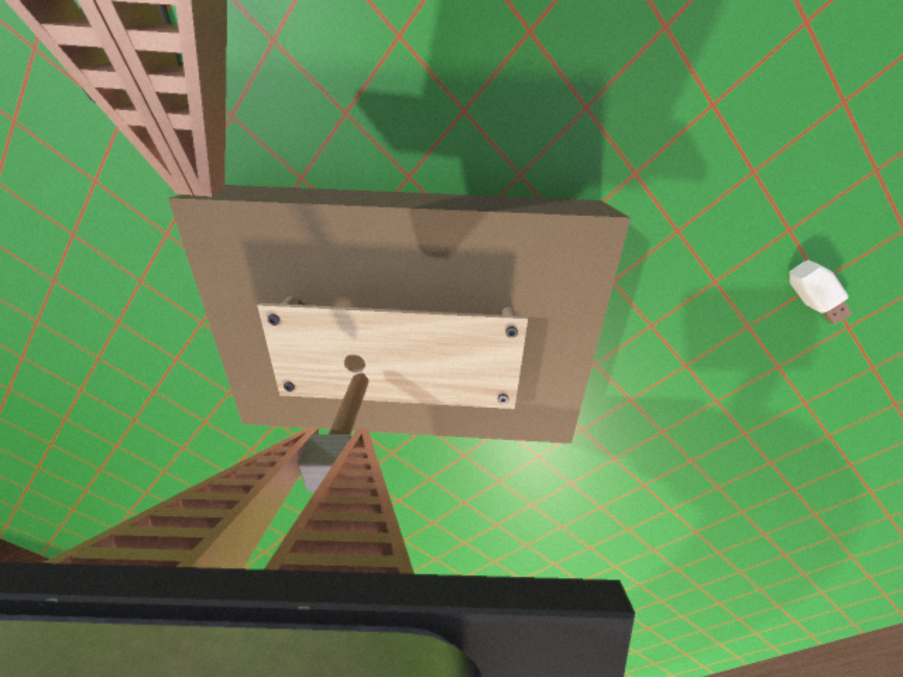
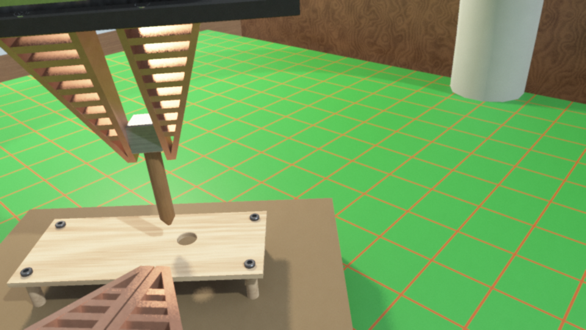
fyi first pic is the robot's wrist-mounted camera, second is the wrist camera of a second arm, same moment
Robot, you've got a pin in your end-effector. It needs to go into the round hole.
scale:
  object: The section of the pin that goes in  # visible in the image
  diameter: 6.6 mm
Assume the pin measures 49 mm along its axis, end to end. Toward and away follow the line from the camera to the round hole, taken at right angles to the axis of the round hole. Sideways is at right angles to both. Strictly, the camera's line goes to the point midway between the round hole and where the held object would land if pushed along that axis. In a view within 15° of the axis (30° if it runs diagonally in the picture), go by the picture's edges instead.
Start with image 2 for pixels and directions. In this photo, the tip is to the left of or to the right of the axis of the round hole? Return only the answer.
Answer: Left
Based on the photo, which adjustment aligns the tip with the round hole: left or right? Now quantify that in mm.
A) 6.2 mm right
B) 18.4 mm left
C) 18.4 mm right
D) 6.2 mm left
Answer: A
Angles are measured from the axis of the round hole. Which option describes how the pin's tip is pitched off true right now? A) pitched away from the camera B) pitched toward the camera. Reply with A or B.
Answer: B
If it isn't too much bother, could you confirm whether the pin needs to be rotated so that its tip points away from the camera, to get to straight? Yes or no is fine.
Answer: Yes
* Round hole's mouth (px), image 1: [354, 363]
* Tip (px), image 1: [362, 374]
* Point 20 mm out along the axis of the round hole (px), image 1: [339, 393]
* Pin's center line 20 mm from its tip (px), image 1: [349, 409]
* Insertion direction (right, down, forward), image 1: [0.05, -0.50, 0.86]
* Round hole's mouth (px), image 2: [186, 238]
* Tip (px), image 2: [169, 224]
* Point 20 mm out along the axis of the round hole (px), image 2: [179, 201]
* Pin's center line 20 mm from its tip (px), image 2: [159, 184]
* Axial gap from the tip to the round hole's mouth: 9.4 mm
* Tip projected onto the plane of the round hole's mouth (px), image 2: [172, 241]
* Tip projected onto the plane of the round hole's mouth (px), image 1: [368, 361]
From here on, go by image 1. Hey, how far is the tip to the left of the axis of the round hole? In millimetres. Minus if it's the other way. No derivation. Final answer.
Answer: -4.7
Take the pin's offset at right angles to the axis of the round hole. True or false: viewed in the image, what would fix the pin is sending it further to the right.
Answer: False
